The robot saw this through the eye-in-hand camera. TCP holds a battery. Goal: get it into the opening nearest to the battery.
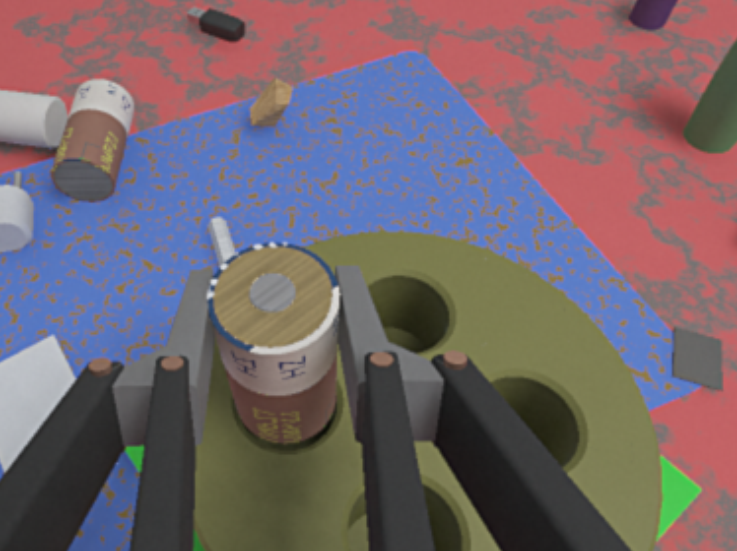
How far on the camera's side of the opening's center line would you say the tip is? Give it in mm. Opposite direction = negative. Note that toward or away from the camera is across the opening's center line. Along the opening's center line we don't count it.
1
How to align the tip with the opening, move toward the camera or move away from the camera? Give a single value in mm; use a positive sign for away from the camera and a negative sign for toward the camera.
1
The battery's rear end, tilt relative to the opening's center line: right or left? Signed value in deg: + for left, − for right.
2
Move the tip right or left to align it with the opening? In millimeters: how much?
Right, 1 mm
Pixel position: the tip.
[285, 394]
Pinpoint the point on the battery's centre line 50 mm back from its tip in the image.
[275, 317]
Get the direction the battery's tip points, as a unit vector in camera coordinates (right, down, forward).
[0.09, 0.56, 0.82]
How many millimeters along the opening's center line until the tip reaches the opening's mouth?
6 mm
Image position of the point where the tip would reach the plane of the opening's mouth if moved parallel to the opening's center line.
[285, 402]
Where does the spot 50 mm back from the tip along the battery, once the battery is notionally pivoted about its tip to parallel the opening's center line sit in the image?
[280, 316]
